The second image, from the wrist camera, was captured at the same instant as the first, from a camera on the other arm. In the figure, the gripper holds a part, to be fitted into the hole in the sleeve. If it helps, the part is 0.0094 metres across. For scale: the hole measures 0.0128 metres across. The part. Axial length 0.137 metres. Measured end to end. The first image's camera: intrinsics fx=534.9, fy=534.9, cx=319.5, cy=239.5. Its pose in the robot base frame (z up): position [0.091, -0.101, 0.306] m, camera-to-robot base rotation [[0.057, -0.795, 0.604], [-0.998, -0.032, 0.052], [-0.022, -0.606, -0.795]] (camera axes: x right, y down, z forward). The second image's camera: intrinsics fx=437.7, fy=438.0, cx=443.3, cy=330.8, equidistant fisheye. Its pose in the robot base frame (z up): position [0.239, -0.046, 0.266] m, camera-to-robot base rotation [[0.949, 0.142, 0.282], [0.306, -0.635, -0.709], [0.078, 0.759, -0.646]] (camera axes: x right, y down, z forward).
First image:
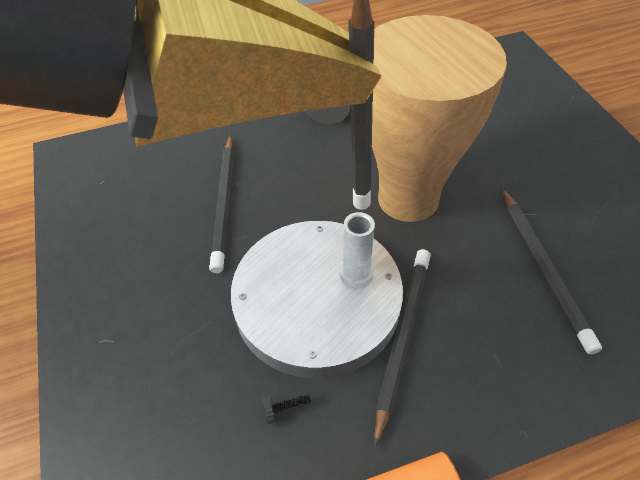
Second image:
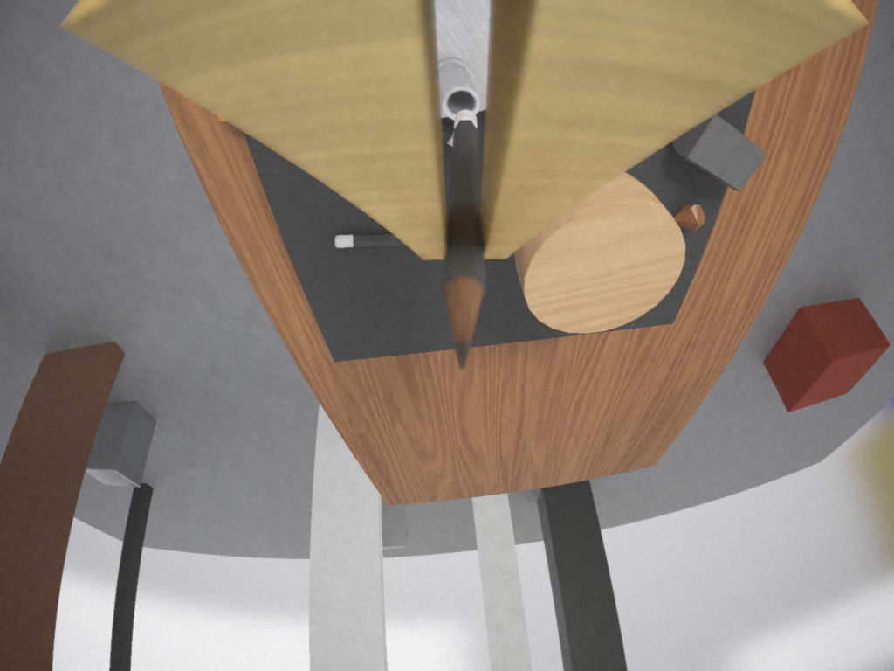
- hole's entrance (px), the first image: x=359, y=224
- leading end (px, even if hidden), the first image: x=361, y=203
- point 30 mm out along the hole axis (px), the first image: x=361, y=188
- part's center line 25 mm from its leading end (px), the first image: x=361, y=176
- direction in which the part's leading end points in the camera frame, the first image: [0.07, 0.49, 0.87]
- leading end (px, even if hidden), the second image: x=465, y=119
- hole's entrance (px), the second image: x=461, y=104
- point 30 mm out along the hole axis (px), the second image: x=469, y=128
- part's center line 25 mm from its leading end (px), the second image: x=465, y=138
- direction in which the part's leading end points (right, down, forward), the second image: [0.05, -0.71, 0.71]
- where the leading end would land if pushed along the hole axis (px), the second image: x=461, y=105
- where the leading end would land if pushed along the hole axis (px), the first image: x=360, y=224
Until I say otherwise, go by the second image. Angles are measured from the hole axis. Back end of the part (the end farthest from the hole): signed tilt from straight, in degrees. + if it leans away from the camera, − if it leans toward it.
-7°
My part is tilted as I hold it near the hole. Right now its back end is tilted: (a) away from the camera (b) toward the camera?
b
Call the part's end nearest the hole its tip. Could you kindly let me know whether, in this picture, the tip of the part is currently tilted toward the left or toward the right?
The tip is tilted toward the right.
